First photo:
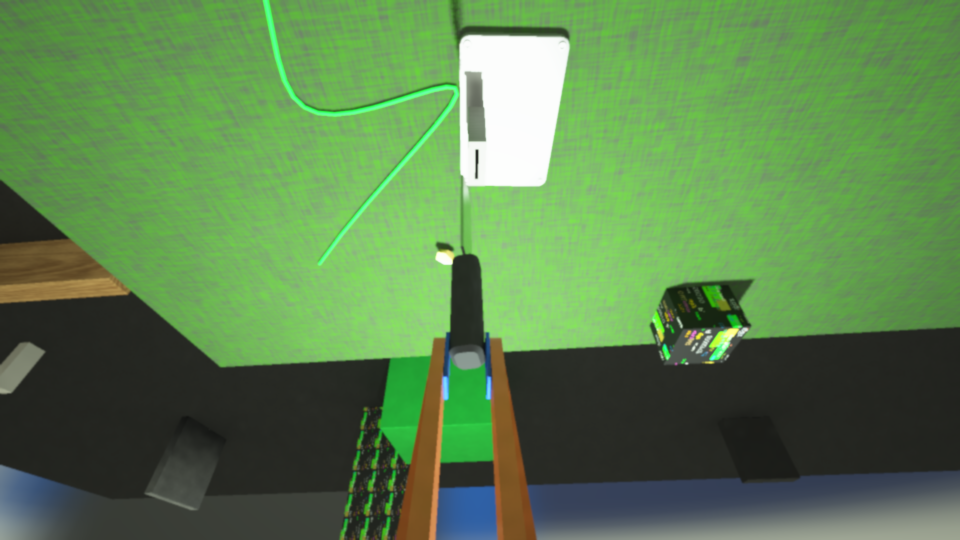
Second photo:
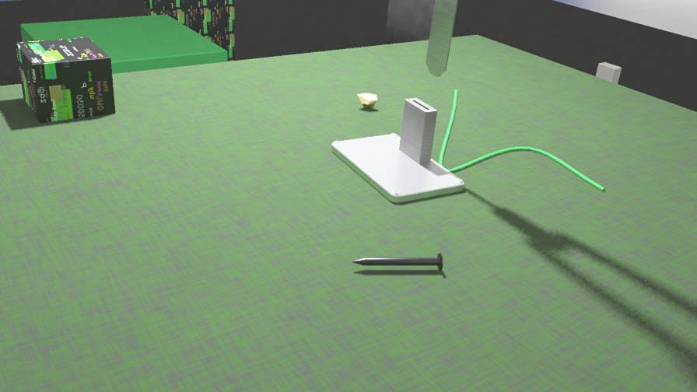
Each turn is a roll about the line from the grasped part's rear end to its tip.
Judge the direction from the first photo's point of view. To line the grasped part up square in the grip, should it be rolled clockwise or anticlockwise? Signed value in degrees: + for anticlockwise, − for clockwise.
-12
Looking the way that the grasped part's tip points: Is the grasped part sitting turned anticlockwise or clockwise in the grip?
anticlockwise
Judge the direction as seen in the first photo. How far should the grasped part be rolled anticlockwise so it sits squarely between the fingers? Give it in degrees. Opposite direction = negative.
-12
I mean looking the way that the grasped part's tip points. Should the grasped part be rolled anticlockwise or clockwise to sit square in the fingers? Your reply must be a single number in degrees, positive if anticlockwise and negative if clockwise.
-12
